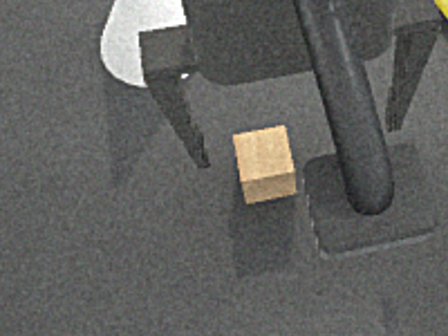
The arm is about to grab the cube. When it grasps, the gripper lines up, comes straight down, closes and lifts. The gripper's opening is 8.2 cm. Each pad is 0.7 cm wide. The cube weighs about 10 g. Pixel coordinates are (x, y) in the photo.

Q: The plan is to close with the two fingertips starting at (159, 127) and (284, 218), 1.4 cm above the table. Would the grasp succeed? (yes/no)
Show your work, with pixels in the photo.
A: Way in: clear.
The fingers overlap it by 1.1 cm from their tips.
They meet a corner or a slope.
That's too steep for friction to hold.
Answer: no
